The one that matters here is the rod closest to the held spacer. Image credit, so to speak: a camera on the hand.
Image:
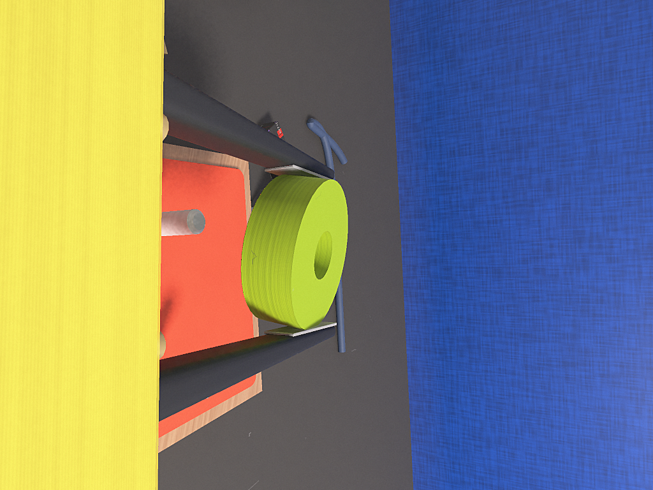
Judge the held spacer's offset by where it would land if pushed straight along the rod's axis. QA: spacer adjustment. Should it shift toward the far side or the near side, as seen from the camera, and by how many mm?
Far side, 0.8 mm
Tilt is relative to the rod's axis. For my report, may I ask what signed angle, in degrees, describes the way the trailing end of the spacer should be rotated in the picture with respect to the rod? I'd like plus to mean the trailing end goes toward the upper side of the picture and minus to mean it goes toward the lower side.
+11°
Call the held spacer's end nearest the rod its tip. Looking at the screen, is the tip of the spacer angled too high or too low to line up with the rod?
Too high
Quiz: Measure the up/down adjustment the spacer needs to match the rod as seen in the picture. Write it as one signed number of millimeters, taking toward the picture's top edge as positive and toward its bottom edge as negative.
+10.5 mm
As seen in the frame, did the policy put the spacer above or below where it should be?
Below
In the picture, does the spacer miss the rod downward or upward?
It misses downward in the picture.
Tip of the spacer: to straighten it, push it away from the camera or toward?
Away
